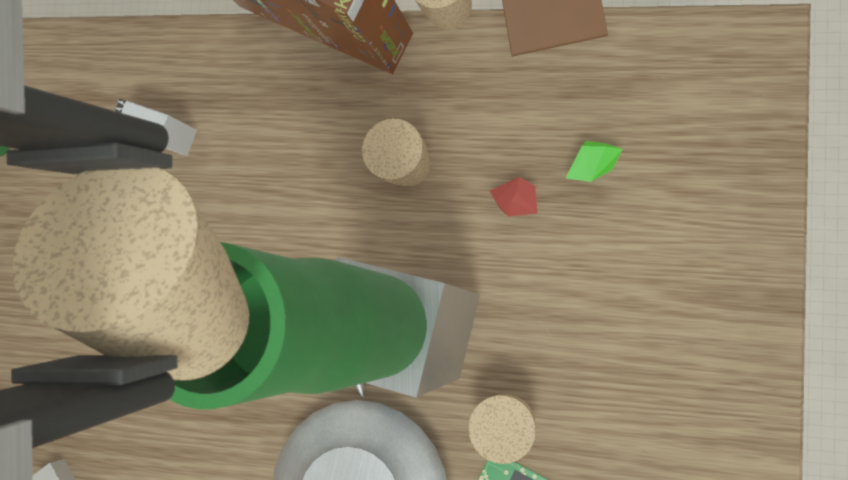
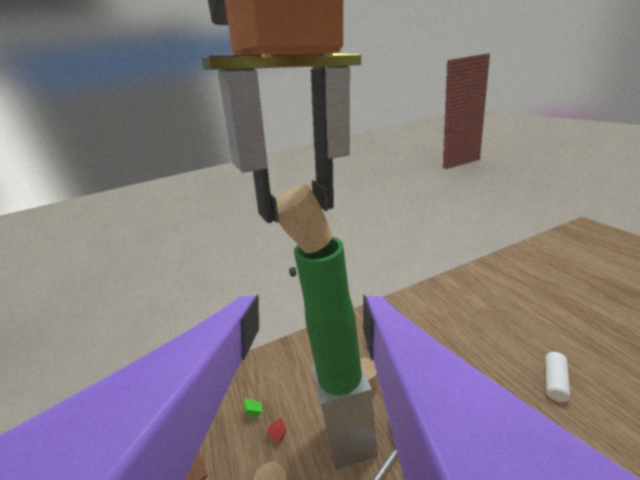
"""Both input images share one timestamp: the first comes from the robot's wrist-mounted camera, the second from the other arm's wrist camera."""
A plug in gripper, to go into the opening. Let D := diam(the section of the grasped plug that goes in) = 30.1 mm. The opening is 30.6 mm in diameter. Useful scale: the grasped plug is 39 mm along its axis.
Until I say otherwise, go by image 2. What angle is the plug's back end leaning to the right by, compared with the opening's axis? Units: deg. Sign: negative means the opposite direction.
-21
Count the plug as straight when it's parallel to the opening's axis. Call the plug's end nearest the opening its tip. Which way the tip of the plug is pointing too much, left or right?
It points too much to the right.
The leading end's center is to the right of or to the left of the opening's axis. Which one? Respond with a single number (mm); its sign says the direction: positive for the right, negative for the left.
0
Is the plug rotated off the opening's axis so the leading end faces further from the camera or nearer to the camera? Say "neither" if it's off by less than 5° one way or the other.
neither
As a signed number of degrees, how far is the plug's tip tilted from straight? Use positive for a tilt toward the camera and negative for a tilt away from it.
-3°
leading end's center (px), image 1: (193, 324)
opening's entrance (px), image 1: (206, 324)
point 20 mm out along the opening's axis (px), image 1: (157, 323)
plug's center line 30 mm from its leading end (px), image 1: (129, 265)
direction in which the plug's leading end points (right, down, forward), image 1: [0.11, 0.45, 0.89]
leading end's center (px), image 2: (317, 240)
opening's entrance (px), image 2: (318, 247)
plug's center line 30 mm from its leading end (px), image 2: (296, 209)
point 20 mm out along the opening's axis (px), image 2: (314, 224)
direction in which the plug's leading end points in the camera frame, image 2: [0.47, 0.74, 0.49]
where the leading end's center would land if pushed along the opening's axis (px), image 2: (318, 247)
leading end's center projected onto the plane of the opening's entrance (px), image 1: (206, 324)
